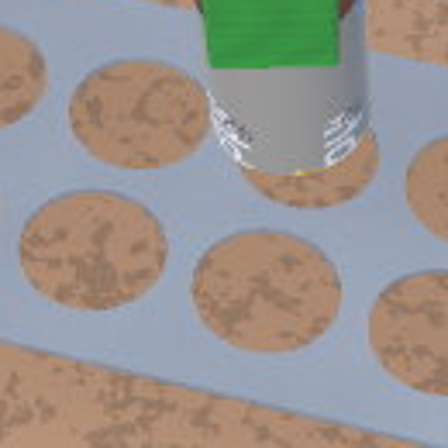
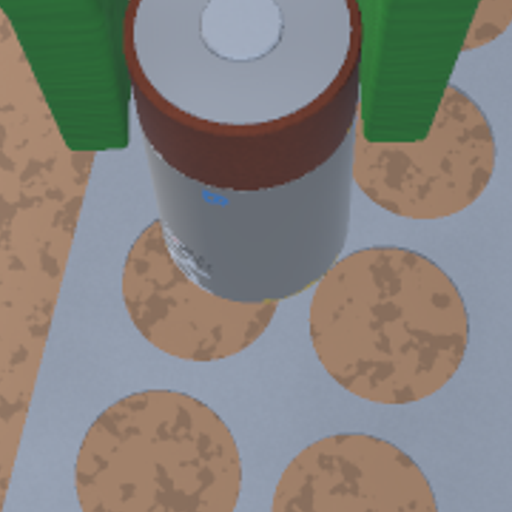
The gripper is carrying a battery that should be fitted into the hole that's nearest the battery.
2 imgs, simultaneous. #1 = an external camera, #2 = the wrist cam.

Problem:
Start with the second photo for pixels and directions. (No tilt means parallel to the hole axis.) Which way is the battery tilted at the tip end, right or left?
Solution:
Right
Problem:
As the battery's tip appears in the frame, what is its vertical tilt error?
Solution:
Tip tilted down
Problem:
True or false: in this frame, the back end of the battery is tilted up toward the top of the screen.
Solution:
True
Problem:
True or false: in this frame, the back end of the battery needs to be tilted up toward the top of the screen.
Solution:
False
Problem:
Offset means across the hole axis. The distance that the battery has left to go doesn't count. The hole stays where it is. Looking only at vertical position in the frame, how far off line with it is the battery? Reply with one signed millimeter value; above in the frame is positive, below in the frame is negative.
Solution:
-1 mm
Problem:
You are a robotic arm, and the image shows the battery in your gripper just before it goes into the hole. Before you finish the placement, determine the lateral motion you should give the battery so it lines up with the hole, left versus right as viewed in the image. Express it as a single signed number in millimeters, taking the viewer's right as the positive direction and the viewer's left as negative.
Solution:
-7 mm
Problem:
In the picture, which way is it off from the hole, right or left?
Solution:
right
